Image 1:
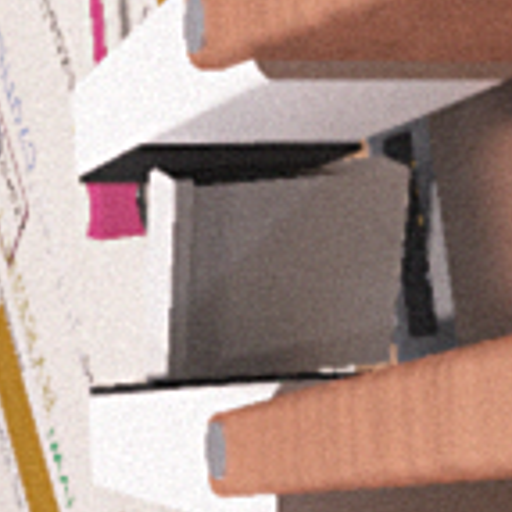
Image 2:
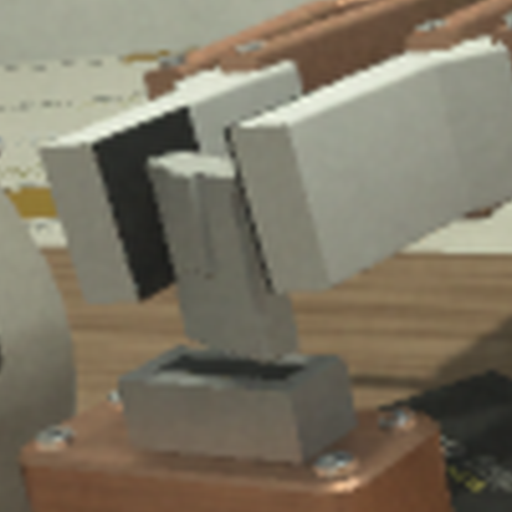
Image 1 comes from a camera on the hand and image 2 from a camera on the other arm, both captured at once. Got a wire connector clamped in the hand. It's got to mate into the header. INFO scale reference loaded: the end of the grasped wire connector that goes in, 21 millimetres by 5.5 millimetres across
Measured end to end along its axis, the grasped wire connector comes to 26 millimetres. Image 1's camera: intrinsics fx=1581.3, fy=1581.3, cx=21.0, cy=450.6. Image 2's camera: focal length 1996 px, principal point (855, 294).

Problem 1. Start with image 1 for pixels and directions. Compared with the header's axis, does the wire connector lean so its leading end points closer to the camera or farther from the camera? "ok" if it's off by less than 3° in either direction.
ok
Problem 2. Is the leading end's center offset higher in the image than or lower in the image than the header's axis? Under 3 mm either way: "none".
none
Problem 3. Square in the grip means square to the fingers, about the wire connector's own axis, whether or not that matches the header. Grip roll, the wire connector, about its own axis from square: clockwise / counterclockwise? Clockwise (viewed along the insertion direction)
Clockwise
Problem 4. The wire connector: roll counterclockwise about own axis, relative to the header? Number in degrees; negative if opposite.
-23
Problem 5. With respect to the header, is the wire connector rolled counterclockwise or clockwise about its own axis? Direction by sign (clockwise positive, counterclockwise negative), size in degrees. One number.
23
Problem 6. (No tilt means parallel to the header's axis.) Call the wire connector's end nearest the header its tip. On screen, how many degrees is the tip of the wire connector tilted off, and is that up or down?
2°, down
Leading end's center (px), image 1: (388, 260)
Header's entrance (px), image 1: (410, 235)
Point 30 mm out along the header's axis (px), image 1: (145, 272)
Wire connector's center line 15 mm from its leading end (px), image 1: (258, 273)
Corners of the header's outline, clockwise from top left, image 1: (381, 139), (410, 128), (439, 335), (409, 338)
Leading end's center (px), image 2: (242, 346)
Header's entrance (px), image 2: (231, 367)
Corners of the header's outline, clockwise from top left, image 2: (153, 371), (181, 355), (309, 364), (283, 381)
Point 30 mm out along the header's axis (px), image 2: (190, 161)
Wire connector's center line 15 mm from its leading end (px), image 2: (221, 243)
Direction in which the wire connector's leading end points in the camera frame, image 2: [0.10, 0.95, 0.30]
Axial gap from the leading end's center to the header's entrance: 0.003 m
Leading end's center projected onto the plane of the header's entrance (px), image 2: (247, 367)
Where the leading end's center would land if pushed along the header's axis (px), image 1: (415, 256)
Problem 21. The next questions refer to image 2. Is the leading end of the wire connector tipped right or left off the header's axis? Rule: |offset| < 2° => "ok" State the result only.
ok
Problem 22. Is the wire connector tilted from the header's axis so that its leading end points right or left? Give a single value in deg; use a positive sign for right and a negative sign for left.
1
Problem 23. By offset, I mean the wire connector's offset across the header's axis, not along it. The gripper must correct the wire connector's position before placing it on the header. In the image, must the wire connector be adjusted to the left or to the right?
To the left
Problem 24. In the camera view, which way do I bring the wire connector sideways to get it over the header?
To the left
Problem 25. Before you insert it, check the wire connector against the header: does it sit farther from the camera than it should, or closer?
Closer
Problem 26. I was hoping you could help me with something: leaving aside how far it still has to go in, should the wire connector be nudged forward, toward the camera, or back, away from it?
back
